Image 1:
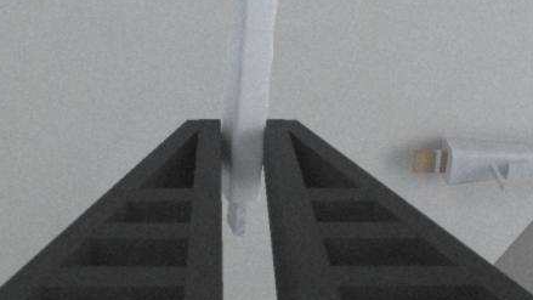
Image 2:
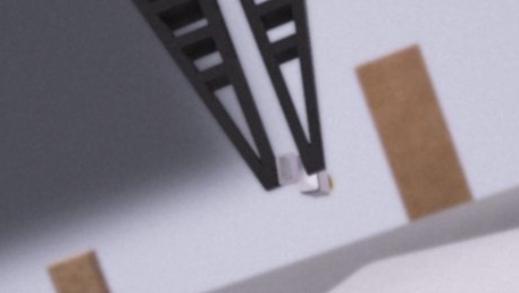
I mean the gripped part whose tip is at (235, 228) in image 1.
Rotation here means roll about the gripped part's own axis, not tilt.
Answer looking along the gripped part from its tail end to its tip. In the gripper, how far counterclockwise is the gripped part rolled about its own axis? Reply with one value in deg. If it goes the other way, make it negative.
13.0

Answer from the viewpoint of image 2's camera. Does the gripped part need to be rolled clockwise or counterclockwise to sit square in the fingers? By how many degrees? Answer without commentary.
13.0° counterclockwise

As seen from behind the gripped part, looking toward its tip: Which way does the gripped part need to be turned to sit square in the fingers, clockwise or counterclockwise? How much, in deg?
13.0° clockwise

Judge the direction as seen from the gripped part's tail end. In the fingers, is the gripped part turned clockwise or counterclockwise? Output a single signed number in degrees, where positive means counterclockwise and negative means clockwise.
13.0

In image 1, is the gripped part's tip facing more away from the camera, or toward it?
Away
